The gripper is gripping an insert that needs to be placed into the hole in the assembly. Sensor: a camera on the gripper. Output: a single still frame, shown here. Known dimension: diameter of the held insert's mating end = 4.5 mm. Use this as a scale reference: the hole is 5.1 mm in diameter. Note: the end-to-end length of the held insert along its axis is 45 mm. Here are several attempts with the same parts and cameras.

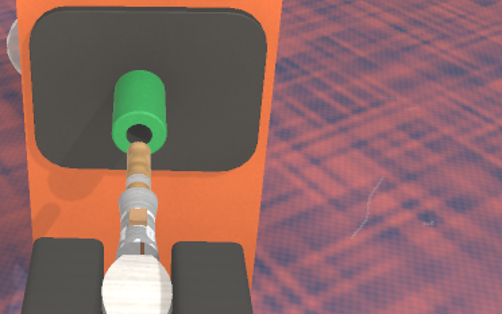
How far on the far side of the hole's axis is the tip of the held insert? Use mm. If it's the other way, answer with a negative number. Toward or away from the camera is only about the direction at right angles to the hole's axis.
0

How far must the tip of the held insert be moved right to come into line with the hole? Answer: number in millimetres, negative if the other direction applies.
0

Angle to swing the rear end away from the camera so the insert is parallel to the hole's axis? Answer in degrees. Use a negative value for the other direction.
0
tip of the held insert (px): [138, 150]
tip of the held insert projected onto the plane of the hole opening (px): [139, 135]

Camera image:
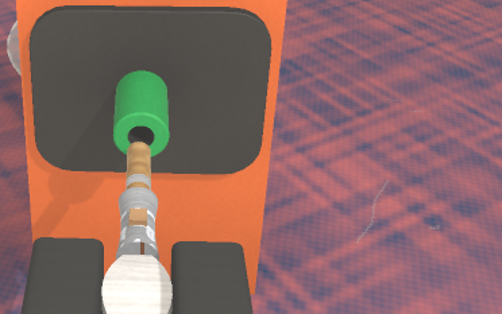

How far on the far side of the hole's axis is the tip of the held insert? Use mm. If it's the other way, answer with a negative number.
1

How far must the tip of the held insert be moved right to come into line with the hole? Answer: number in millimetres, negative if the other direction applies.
0

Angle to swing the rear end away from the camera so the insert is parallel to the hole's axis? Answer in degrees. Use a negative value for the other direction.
0
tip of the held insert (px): [138, 150]
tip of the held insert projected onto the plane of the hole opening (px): [139, 143]

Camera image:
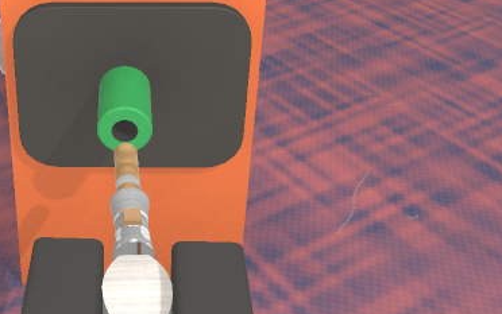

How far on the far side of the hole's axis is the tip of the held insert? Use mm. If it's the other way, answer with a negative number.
2

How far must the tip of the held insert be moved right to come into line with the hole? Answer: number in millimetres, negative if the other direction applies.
0

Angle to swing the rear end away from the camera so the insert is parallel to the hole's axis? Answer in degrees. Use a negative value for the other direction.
0
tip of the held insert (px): [125, 152]
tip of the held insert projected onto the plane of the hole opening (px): [125, 138]

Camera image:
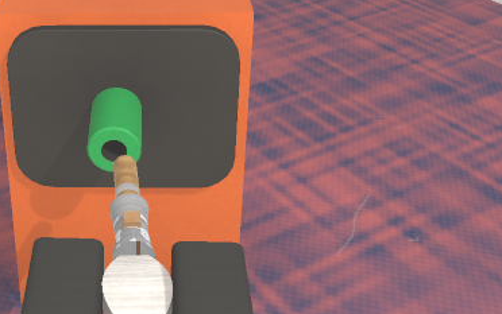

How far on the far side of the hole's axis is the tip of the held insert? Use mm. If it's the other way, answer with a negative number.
-1

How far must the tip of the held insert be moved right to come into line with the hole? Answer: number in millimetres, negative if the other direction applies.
-2

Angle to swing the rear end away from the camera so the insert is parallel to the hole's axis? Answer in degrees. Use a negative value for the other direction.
4
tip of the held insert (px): [124, 164]
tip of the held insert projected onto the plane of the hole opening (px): [125, 148]

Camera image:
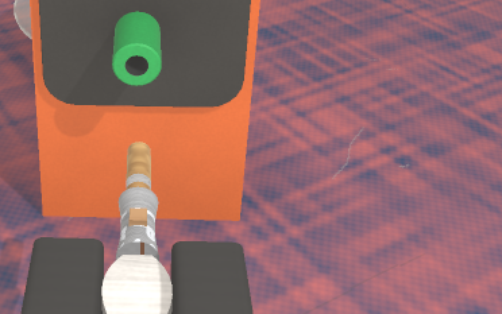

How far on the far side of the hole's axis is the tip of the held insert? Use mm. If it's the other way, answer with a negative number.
3

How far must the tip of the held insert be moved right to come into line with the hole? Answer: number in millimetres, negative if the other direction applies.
-1

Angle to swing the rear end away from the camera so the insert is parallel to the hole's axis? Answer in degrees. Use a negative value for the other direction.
0
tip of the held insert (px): [139, 150]
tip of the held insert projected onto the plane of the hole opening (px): [140, 76]

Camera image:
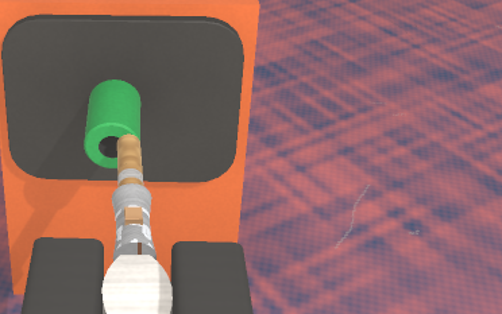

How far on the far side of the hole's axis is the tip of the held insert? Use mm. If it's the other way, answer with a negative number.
-2

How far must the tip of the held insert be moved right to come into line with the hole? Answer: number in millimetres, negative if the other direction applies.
-3

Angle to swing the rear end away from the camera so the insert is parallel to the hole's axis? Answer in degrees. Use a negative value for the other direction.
-3
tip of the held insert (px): [128, 143]
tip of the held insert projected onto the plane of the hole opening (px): [128, 139]

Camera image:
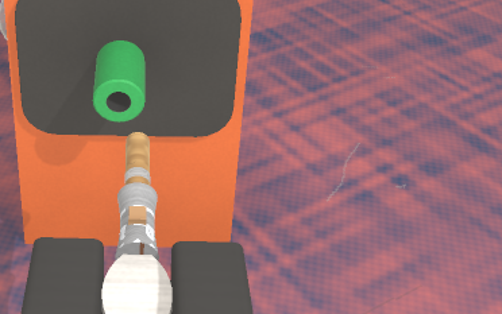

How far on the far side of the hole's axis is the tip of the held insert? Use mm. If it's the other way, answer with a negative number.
-2

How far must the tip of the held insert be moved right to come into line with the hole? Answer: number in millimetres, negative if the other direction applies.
-4

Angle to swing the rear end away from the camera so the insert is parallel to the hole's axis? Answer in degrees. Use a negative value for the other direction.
-3
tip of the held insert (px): [137, 140]
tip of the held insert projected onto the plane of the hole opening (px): [138, 95]

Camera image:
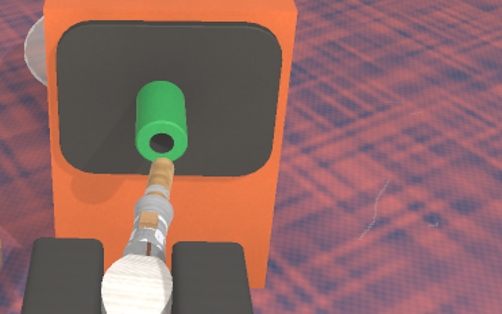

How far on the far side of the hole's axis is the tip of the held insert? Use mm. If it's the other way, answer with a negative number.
-3

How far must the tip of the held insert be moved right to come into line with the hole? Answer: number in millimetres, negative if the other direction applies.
0

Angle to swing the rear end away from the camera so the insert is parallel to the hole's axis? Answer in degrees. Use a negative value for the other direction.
7
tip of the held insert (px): [162, 167]
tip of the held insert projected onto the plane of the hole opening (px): [161, 130]
